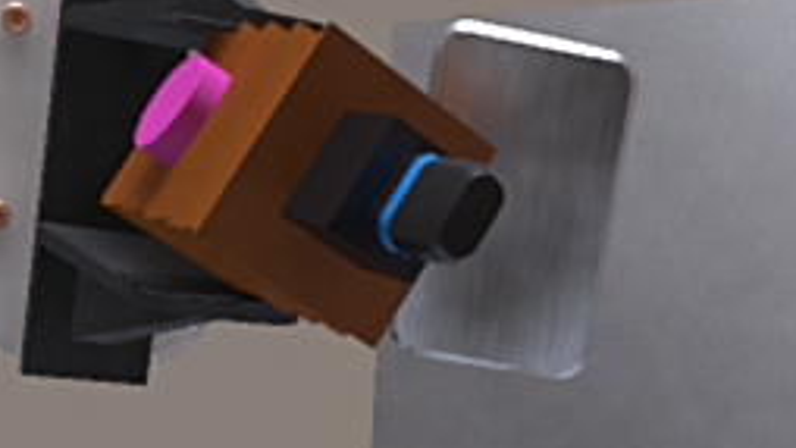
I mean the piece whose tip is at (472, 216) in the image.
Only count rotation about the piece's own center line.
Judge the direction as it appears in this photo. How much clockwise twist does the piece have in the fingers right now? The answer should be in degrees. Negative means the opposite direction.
25
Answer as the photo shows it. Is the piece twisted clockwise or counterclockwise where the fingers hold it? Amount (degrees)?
Clockwise, 25 degrees
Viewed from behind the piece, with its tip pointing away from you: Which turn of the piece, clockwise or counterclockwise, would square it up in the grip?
Clockwise
